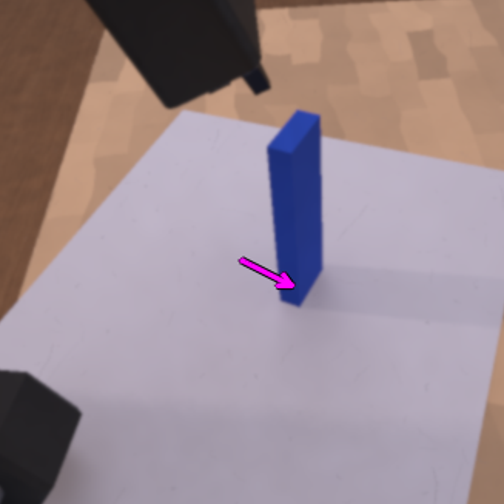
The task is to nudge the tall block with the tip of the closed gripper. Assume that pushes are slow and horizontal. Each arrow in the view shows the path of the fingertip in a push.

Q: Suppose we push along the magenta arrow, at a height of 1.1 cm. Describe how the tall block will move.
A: It slides, and turns counterclockwise by about 30° (seen from above).
